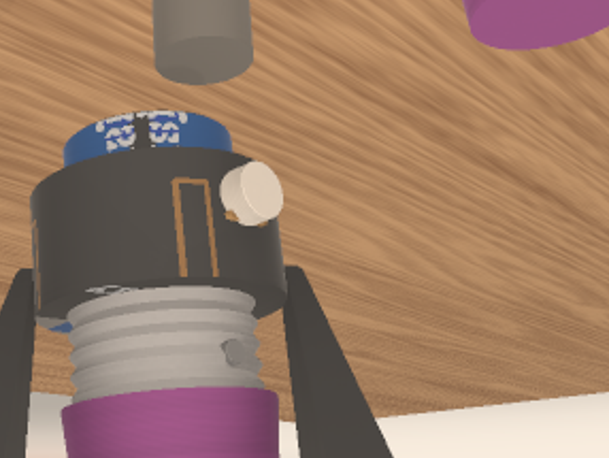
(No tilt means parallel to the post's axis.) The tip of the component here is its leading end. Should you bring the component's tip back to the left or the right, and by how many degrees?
The right, 3°
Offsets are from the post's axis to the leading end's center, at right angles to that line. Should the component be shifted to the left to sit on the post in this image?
No
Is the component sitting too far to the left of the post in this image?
Yes
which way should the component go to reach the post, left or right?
right
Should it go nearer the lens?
Yes
